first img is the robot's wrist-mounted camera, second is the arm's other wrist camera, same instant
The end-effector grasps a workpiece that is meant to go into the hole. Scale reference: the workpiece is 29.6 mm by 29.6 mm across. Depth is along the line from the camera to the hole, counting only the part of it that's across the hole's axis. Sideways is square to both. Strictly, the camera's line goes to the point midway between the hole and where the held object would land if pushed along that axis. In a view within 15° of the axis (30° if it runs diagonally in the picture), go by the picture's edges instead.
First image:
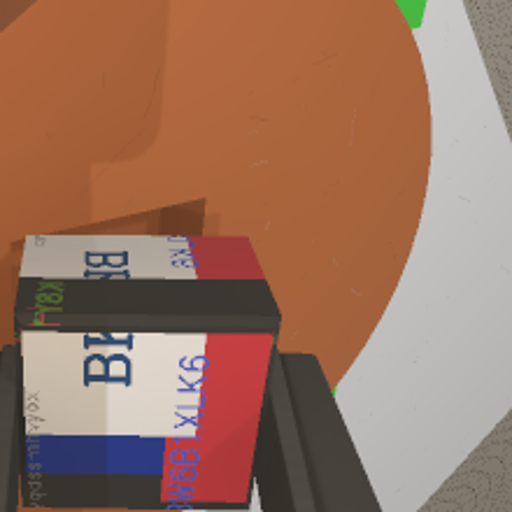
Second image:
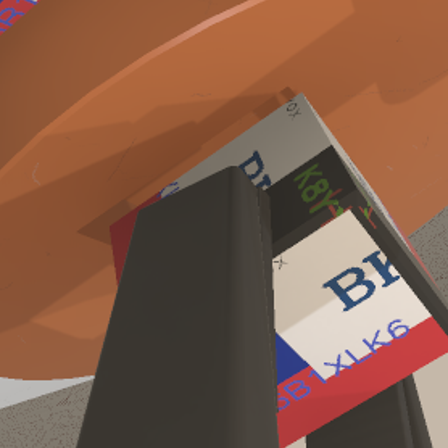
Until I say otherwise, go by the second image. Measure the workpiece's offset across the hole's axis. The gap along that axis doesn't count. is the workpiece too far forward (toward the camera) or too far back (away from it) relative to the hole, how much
too far forward, 1.1 mm

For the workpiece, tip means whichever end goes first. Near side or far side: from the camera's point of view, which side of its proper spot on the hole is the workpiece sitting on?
Near side

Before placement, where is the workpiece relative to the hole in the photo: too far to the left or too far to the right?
It's too far to the right.

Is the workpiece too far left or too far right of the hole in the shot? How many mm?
Right, 2.1 mm

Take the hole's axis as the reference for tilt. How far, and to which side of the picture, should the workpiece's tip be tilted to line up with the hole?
5° to the left

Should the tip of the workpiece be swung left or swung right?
It should be swung left.

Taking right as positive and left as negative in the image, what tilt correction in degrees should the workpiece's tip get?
-5°

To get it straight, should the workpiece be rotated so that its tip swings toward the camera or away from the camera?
Toward the camera

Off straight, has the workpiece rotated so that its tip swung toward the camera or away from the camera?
Away from the camera

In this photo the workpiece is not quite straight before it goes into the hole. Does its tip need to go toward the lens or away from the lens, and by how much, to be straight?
Toward the lens, 29°
